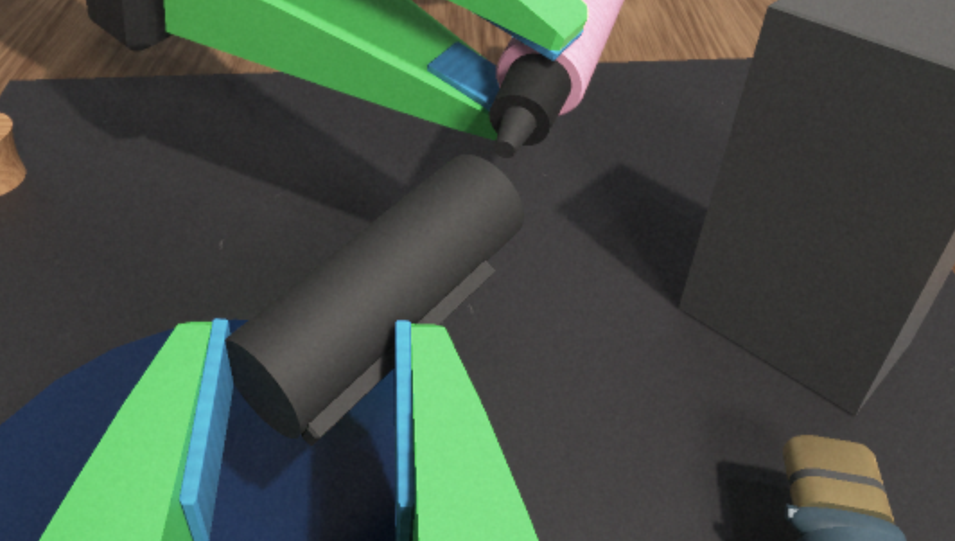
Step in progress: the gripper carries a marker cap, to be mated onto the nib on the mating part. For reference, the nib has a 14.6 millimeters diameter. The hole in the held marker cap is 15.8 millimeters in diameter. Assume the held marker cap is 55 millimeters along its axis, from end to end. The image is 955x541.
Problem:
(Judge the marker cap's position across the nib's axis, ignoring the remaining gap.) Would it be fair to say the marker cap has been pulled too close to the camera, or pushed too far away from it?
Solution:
pulled
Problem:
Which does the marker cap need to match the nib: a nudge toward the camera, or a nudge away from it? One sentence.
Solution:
It needs a nudge away from the camera.
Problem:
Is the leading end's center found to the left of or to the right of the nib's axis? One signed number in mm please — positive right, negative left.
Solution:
0.5
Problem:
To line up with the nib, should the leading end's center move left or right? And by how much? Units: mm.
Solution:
left, 0.5 mm
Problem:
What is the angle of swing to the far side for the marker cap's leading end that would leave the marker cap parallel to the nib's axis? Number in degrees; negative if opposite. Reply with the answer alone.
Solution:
5
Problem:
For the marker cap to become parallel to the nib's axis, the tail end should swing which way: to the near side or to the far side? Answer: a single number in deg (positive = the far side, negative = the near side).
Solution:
-5
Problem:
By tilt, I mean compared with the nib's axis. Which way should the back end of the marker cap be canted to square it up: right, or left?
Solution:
It should be canted right.
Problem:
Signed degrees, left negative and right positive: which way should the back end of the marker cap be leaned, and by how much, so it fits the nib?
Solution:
+18°
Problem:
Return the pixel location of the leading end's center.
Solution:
(484, 196)
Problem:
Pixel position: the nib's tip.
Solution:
(504, 149)
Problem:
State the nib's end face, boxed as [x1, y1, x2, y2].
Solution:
[494, 141, 515, 158]
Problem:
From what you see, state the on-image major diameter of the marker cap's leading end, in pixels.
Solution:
98 px
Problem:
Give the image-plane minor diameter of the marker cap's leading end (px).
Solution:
58 px
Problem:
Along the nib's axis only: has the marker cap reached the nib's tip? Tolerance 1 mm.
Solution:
no
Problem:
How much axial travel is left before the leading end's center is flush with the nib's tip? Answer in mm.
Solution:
16.5 mm
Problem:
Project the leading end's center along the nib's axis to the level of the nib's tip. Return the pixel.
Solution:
(511, 142)
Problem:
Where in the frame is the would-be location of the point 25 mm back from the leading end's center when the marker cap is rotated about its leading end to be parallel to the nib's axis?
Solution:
(435, 293)
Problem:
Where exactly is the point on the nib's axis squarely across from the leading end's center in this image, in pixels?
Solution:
(477, 203)
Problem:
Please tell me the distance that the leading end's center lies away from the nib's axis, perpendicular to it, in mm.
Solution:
2.6 mm
